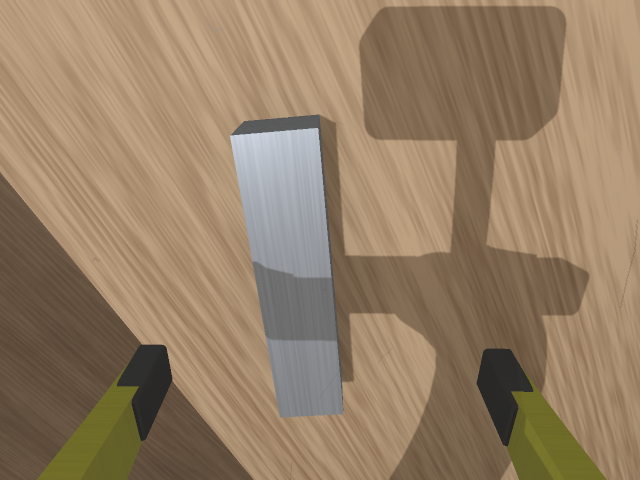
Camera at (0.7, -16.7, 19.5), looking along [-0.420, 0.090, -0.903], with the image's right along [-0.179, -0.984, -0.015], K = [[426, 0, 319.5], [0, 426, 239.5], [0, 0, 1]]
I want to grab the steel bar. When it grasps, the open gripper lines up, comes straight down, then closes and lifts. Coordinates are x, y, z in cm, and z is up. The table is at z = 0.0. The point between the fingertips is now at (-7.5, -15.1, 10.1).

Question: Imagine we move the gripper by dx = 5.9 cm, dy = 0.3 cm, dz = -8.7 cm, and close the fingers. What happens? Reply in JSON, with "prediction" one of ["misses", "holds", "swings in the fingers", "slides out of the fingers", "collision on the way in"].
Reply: {"prediction": "slides out of the fingers"}
